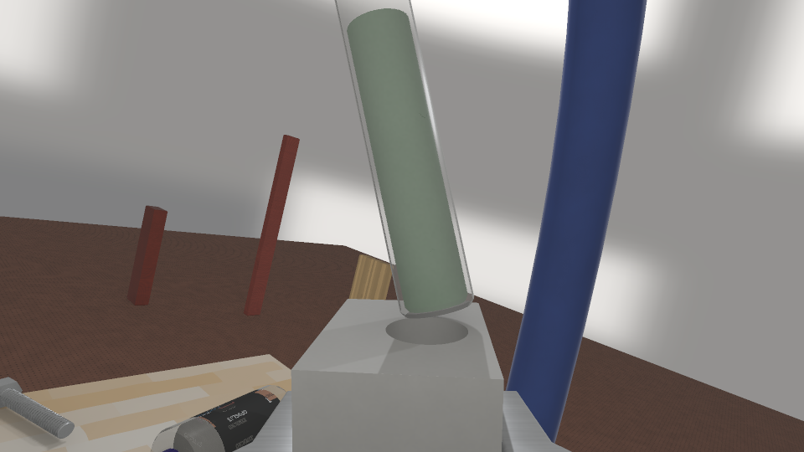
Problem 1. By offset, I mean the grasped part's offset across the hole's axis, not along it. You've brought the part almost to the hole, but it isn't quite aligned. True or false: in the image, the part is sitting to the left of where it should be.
False
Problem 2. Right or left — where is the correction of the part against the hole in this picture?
Left
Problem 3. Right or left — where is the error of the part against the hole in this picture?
Right
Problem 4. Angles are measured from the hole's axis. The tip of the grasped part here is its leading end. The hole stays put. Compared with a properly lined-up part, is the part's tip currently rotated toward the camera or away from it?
The tip is rotated 6° toward the camera.
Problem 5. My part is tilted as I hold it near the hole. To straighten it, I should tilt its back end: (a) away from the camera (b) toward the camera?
b
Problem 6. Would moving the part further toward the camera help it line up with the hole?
Yes
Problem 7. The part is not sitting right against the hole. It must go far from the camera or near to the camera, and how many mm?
Near to the camera, by 4.3 mm.
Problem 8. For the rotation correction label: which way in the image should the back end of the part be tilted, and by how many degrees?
Right, 13°
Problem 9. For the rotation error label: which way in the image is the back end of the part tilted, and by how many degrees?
Left, 13°
